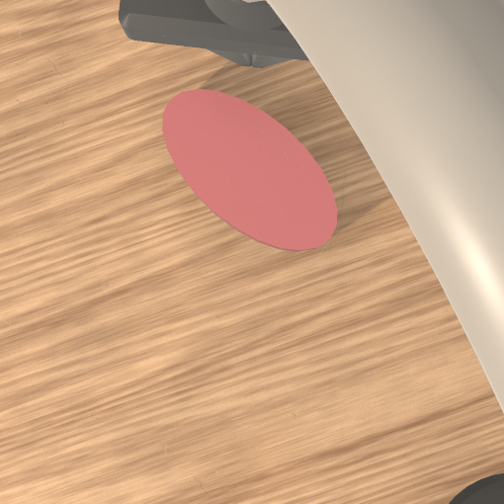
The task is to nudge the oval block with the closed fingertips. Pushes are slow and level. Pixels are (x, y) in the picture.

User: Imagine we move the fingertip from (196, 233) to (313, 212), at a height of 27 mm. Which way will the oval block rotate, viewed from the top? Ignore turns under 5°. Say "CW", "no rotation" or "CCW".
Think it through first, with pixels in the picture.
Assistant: In the picture, it goes mostly right.
The center of mass is at (249, 172).
The push's line passes below the center of mass.
Pushing right, below the center of mass, turns it counterclockwise.
Answer: CCW
